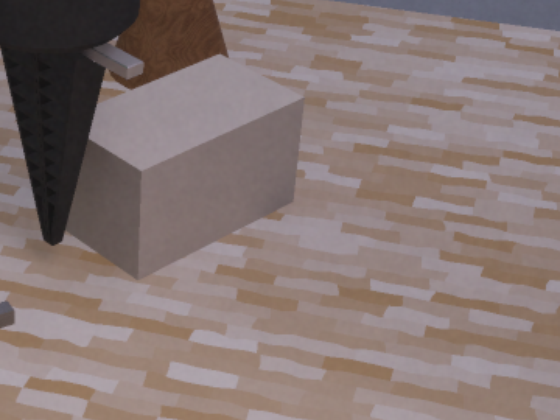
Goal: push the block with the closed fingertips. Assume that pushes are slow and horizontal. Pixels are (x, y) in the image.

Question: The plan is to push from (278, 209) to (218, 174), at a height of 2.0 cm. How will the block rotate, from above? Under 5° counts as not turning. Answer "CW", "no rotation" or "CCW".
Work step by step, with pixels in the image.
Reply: In the image, it goes mostly left.
The center of mass is at (180, 162). Projected to the push's height, it's at (179, 181).
The push's line passes above the center of mass.
Pushing left, above the center of mass, turns it counterclockwise.
Answer: CCW
